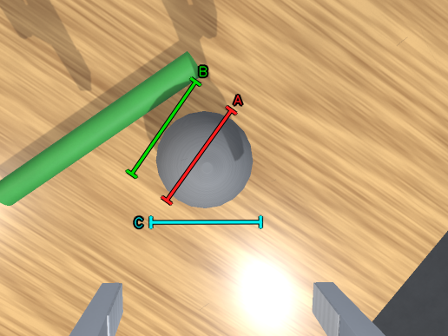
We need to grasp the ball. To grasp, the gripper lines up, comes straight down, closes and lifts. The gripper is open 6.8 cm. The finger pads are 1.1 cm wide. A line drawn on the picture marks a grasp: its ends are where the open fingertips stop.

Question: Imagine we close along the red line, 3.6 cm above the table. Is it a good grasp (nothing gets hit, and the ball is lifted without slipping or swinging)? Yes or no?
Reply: Yes
